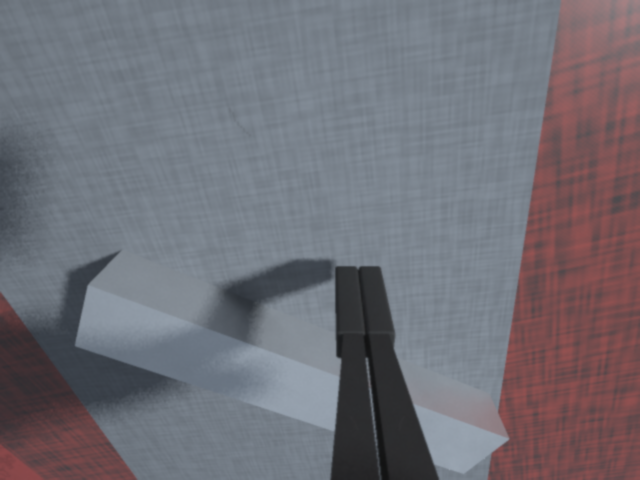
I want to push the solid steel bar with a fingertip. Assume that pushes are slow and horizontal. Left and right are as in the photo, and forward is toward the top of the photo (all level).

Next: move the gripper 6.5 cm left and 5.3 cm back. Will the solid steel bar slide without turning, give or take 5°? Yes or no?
No

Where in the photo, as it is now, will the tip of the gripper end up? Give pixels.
(206, 372)

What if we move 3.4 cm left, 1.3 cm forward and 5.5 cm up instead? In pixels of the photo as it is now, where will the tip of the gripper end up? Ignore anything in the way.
(224, 373)

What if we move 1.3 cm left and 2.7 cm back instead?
(322, 330)

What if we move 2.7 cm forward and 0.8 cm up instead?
(363, 222)
